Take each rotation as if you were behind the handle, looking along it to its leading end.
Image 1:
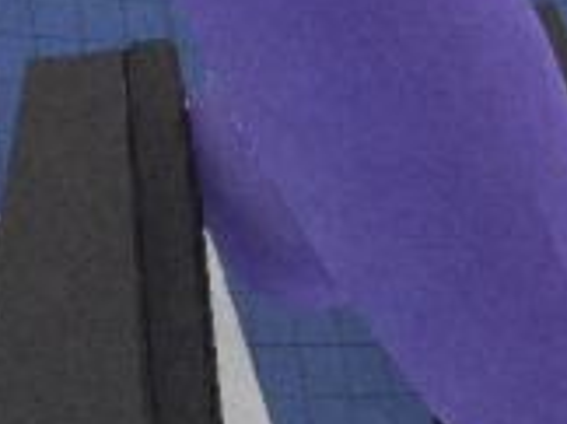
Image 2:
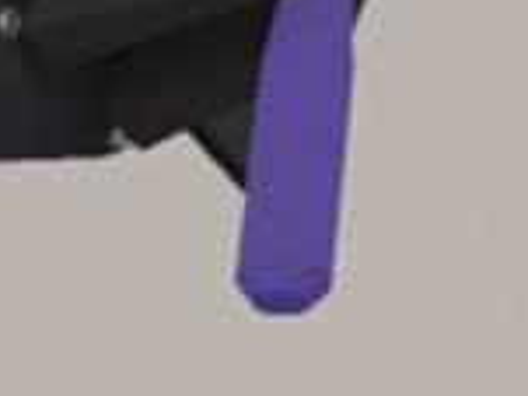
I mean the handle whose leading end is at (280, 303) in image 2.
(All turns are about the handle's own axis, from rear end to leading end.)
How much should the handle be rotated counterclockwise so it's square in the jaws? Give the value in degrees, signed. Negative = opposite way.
-22
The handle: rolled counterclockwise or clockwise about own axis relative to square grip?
counterclockwise
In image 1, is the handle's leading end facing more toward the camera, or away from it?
away
